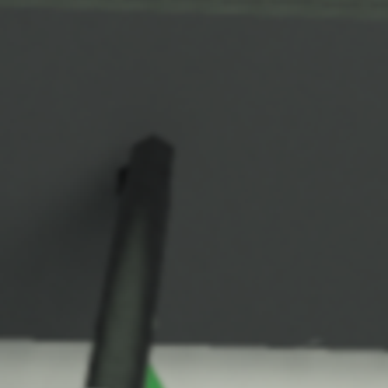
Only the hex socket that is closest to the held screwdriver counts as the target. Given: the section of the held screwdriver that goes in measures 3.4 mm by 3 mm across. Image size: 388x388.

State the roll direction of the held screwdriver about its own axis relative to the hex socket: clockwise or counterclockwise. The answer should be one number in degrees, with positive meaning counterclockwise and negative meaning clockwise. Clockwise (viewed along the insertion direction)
0.0

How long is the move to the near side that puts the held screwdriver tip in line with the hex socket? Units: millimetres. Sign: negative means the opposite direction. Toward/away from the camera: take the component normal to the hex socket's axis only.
-2

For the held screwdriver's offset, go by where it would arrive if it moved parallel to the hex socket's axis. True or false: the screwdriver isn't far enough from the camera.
True

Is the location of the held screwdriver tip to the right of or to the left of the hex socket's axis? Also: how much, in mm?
1 mm right

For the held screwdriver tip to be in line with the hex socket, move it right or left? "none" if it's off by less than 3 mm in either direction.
none

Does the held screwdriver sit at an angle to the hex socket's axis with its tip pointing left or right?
Right

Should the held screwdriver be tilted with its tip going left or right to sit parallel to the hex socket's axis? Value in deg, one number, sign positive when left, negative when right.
4.8
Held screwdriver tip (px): [153, 156]
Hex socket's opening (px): [139, 182]
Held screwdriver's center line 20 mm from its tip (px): [137, 248]

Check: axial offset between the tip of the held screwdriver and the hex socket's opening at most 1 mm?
Yes
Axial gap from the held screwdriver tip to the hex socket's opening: 0 mm
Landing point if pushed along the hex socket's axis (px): [152, 155]
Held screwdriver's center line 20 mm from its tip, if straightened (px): [164, 251]
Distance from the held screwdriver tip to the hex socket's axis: 2 mm
